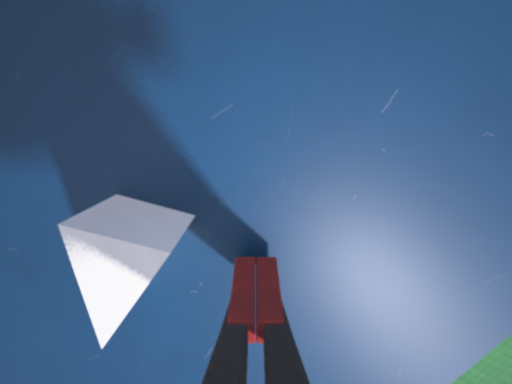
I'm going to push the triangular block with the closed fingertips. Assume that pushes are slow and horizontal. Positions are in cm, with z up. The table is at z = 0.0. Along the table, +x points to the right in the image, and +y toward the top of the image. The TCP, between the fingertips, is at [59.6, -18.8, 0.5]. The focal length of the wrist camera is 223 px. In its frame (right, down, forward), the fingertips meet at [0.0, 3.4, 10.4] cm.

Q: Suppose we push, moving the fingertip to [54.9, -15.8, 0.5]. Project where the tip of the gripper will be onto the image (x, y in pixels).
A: [144, 204]

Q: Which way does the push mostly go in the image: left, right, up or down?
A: left

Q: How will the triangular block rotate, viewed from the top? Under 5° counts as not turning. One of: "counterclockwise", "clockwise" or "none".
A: counterclockwise

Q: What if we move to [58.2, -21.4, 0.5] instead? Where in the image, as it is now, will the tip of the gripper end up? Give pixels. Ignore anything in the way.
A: [228, 309]
